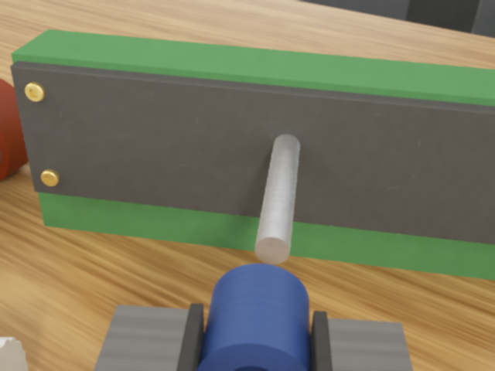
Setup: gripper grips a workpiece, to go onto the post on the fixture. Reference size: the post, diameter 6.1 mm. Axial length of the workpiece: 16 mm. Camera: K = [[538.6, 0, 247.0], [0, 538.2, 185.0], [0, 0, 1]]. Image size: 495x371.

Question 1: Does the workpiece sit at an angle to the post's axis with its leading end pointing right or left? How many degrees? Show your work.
Leading end at [260, 300]
10 mm back along its center line: [256, 350]
If it were straight, that would be at [252, 352]
The difference has a component of 3.0 px right
At about 7.32 px/mm, that's 3.0 / 7.32 = 0.4 mm
Its tail end leans asin(0.4 / 10) = 2° that way, so its leading end points left
Final answer: Left, 2 degrees

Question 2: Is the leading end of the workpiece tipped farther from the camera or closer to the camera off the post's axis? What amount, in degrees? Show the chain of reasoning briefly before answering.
Leading end at [260, 300]
10 mm back along its center line: [256, 350]
If it were straight, that would be at [252, 352]
The difference has a component of 2.2 px closer to the camera
At about 4.93 px/mm, that's 2.2 / 4.93 = 0.4 mm
Its tail end leans asin(0.4 / 10) = 2° that way, so its leading end points farther from the camera
Final answer: Farther, 2 degrees

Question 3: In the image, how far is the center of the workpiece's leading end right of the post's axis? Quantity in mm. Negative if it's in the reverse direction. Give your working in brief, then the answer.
Leading end at [260, 300], post at [272, 250]
Gap along the axis ≈ 12.2 mm
Pushed straight on, it lands at [268, 250]
Its miss has a component of 4.1 px left
Scale that way ≈ 5.83 px/mm
Offset = 4.1 / 5.83 = 0.7 mm
Final answer: -0.7

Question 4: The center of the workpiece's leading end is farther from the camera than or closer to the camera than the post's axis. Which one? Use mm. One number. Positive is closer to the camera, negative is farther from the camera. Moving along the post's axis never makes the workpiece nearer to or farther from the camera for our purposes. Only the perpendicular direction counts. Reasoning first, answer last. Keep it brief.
Leading end at [260, 300], post at [272, 250]
Gap along the axis ≈ 12.2 mm
Pushed straight on, it lands at [268, 250]
Its miss has a component of 0.1 px closer to the camera
Scale that way ≈ 4.53 px/mm
Offset = 0.1 / 4.53 = 0.0 mm
Final answer: 0.0

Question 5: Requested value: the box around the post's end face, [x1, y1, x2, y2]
[254, 236, 289, 264]

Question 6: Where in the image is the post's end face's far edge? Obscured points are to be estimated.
[270, 264]

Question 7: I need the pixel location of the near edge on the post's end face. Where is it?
[274, 237]

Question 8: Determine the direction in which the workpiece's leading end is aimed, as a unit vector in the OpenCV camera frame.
[0.08, -0.50, 0.86]
